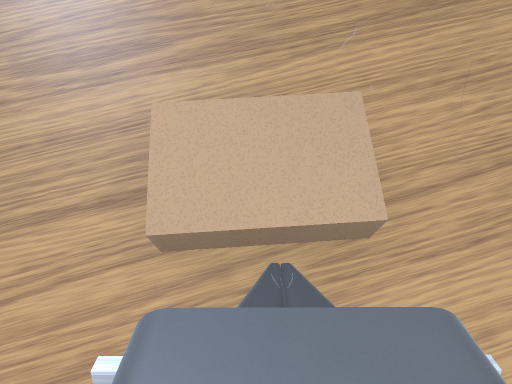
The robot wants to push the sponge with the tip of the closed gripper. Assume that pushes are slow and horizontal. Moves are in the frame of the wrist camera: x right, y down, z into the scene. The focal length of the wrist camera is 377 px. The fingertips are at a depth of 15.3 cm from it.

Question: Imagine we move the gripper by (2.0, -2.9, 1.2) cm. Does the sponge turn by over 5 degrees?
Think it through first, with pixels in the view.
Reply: The push goes from (280, 267) to (324, 196).
In the view, it goes mostly up.
The center of mass is at (261, 171).
The push's line passes right of the center of mass.
Pushing up, right of the center of mass, turns it counterclockwise.
Answer: Yes.
